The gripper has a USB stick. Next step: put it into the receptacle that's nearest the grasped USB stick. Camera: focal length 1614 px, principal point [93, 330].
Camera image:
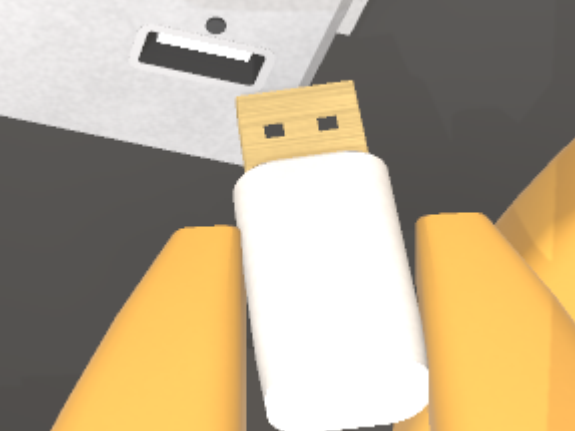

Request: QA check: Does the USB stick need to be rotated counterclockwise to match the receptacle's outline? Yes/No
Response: No
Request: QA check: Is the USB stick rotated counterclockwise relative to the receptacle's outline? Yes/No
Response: Yes
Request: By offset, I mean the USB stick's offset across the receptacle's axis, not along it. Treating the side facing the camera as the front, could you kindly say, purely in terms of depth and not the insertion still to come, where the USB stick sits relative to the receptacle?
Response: Behind it
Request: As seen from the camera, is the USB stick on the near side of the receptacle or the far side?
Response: far
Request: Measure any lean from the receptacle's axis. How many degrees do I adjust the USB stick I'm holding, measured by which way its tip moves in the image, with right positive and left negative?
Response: 8°
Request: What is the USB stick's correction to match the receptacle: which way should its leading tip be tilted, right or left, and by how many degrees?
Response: Right, 8 degrees
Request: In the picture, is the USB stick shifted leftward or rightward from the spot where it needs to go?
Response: It's shifted rightward.
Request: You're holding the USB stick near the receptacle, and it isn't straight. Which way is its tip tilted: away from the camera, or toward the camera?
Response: away
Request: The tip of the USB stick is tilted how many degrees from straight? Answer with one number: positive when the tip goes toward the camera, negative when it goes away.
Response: -4°
